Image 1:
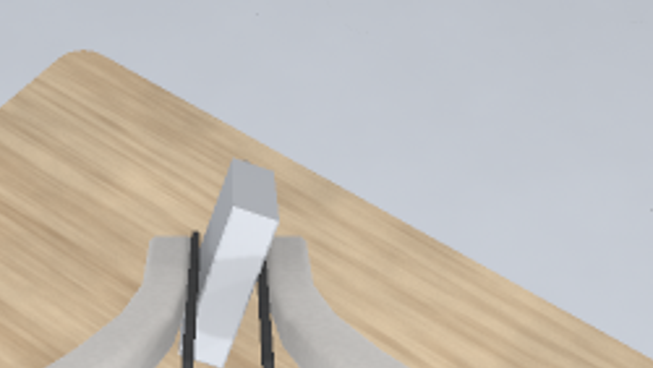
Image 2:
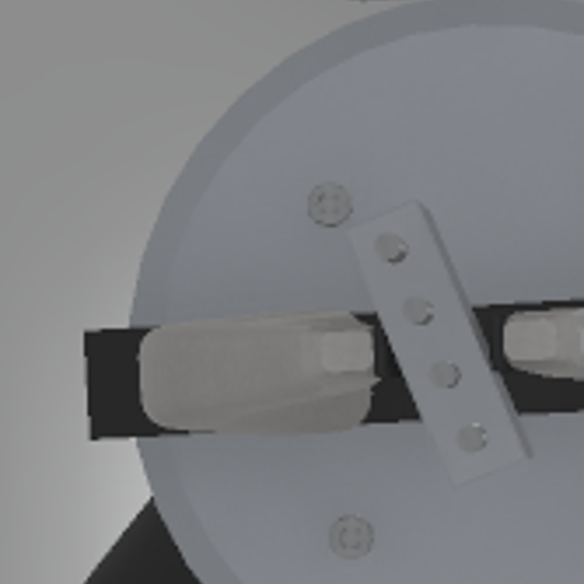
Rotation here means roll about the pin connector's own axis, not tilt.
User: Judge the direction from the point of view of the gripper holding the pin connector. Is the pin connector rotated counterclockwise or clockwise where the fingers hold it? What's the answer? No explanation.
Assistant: Clockwise

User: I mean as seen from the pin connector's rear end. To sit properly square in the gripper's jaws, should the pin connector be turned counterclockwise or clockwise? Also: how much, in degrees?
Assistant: Counterclockwise, 19.2 deg

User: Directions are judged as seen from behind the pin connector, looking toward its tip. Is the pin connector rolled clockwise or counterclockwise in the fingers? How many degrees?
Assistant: Clockwise, 19.2 deg
